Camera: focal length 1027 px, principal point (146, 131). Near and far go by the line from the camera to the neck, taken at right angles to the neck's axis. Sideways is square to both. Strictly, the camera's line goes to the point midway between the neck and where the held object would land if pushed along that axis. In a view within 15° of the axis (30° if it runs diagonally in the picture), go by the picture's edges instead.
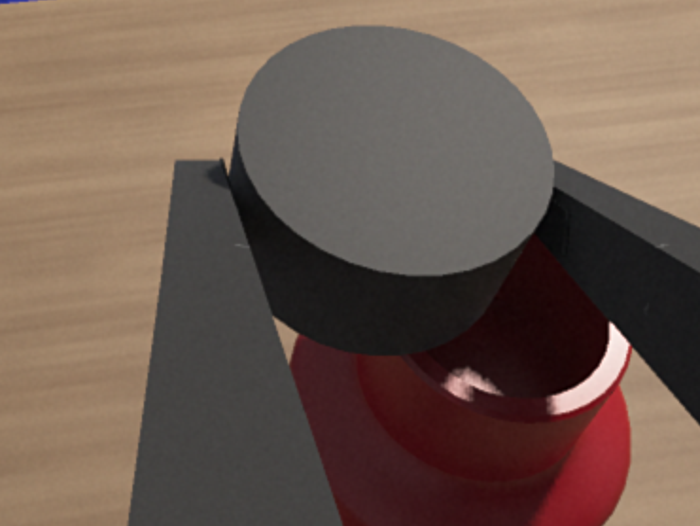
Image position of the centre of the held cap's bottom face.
(361, 228)

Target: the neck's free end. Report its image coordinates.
(503, 303)

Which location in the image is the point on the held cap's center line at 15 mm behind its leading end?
(383, 167)

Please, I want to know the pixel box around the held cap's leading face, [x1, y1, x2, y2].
[223, 120, 502, 356]

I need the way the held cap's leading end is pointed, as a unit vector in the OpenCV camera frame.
[-0.03, 0.62, 0.79]

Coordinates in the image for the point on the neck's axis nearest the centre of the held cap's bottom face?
(506, 299)

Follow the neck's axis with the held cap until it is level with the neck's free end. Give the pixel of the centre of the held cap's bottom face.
(360, 233)

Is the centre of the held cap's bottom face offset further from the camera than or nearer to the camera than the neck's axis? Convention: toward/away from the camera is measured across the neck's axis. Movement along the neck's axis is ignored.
Further

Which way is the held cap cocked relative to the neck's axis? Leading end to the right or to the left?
Left
